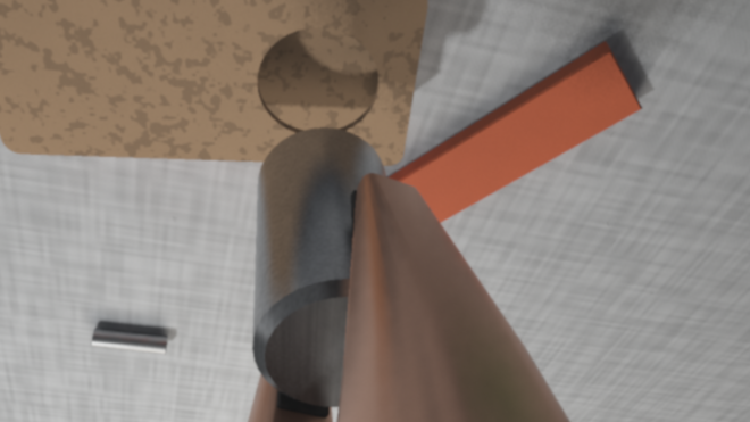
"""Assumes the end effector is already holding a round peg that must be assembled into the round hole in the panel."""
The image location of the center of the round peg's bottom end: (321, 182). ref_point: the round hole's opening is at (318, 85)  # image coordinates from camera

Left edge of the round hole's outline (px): (257, 86)
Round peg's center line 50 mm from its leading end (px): (339, 329)
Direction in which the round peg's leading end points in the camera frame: [-0.07, -0.62, 0.78]
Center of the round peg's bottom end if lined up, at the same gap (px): (319, 152)
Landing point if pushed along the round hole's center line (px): (320, 114)
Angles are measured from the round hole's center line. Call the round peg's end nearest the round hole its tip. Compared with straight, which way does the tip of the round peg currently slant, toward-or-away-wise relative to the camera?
Away from the camera
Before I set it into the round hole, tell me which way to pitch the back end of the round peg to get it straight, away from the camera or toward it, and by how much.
Away from the camera by 8°
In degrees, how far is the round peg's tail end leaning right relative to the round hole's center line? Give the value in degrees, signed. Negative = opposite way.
3
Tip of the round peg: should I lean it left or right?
Right.
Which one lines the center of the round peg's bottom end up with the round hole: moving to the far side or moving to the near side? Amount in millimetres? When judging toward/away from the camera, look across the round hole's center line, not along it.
Near side, 8.5 mm
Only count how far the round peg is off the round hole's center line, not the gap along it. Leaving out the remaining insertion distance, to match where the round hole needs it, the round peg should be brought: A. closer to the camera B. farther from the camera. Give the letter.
A
